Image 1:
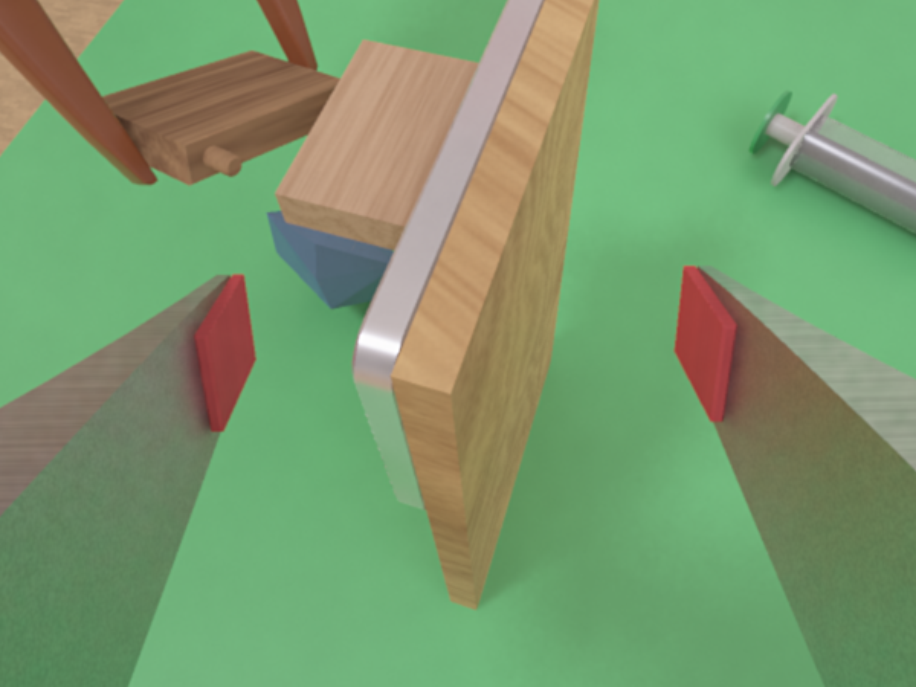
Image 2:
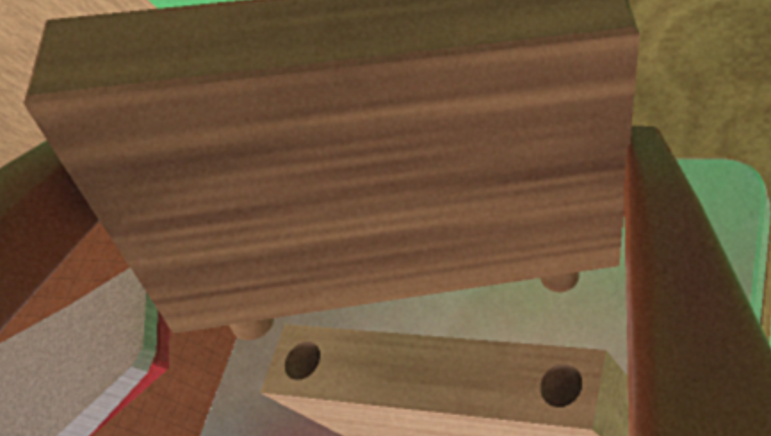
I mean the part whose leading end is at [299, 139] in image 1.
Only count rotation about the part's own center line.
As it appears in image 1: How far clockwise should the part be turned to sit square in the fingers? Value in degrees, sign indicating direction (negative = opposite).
-13
